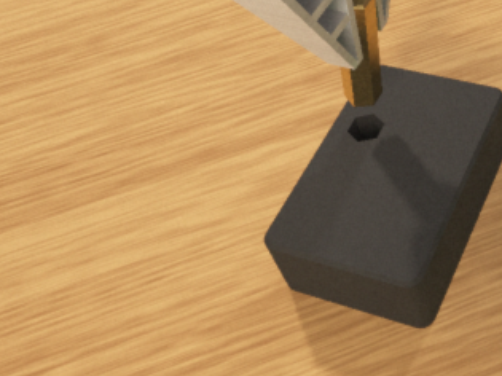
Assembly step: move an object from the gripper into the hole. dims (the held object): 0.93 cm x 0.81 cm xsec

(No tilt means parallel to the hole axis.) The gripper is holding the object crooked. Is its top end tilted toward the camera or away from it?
toward
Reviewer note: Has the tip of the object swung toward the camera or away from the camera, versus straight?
The tip has swung 5° away from the camera.
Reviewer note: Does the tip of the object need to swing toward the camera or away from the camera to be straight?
The tip needs to swing 5° toward the camera.
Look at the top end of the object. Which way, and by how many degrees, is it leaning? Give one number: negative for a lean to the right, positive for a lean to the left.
-7°
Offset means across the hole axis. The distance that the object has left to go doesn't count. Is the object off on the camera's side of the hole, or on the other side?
the other side
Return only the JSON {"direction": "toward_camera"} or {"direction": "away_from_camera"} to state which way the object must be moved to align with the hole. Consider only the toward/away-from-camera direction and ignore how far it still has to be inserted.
{"direction": "toward_camera"}
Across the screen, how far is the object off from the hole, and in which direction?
2 mm to the right
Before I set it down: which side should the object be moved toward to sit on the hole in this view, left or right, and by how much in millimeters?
Left, 2 millimeters
